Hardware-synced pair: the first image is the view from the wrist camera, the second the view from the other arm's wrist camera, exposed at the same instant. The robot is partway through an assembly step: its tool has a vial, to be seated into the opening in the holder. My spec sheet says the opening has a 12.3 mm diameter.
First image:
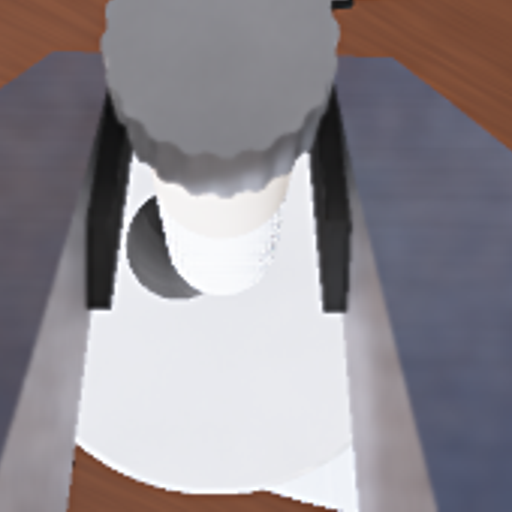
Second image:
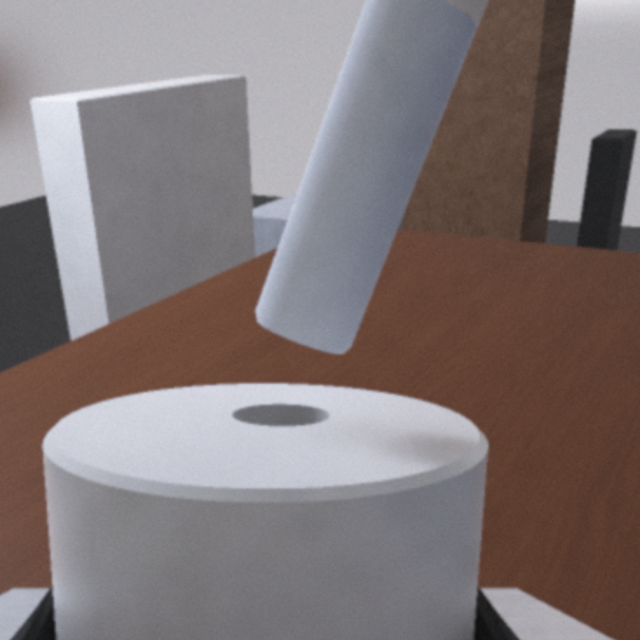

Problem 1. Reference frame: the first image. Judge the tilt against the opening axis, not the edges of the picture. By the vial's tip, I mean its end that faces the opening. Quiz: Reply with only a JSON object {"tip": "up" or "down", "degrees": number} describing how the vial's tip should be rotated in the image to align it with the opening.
{"tip": "up", "degrees": 19.8}
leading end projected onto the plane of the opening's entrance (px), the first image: [222, 220]
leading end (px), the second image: [300, 336]
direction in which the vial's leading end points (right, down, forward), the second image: [-0.34, 0.90, 0.27]
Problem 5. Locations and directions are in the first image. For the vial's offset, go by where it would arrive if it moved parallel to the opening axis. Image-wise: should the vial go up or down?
Down
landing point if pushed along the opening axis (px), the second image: [299, 424]
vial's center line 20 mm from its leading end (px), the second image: [365, 163]
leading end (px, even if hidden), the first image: [222, 238]
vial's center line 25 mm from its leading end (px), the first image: [222, 191]
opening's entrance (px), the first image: [179, 244]
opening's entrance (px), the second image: [281, 414]
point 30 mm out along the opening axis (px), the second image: [283, 160]
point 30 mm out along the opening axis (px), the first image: [168, 307]
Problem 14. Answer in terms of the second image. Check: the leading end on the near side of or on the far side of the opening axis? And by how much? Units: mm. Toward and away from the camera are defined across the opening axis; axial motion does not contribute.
near side, 5 mm
